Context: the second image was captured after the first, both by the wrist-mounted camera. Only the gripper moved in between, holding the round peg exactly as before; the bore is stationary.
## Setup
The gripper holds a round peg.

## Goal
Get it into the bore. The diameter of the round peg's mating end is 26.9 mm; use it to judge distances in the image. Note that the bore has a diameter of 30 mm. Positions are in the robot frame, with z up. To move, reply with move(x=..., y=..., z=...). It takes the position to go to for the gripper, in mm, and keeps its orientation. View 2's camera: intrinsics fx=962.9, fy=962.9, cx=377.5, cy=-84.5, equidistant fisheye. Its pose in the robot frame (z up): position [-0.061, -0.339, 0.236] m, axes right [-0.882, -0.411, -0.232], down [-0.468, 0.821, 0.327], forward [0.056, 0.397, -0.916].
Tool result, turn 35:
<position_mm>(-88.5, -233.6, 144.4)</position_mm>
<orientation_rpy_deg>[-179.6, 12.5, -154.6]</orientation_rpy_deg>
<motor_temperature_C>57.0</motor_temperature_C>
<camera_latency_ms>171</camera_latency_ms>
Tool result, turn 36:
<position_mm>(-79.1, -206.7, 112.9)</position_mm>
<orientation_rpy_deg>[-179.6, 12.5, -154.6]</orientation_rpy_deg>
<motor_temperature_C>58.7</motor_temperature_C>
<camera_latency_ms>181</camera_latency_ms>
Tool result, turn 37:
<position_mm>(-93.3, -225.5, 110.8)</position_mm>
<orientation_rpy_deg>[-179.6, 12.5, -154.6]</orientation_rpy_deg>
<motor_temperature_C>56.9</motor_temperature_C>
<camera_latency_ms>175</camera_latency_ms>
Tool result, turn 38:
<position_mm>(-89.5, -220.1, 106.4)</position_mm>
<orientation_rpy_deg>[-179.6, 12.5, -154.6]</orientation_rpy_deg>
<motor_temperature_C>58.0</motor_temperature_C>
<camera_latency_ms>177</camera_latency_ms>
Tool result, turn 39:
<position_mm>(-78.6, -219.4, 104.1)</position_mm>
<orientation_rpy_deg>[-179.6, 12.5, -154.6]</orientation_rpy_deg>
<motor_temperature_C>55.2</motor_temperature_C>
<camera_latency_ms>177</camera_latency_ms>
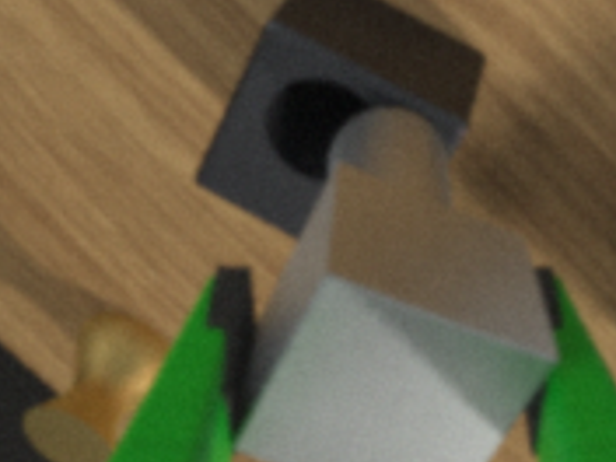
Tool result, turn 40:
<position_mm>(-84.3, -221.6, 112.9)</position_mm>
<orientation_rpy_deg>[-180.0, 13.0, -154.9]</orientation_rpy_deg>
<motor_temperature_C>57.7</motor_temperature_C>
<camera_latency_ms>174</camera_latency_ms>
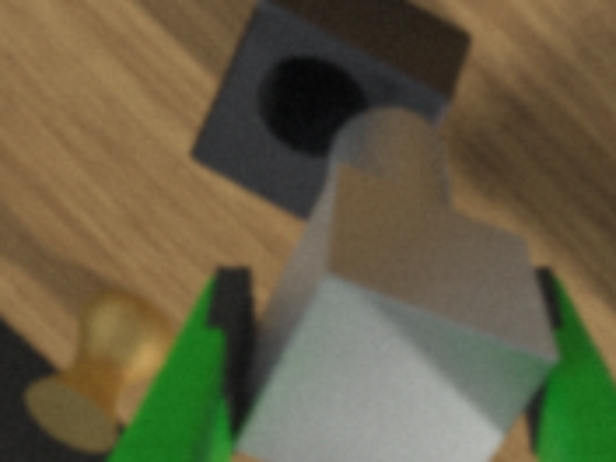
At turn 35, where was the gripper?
(-88.5, -233.6, 144.4)

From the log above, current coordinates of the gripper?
(-84.3, -221.6, 112.9)
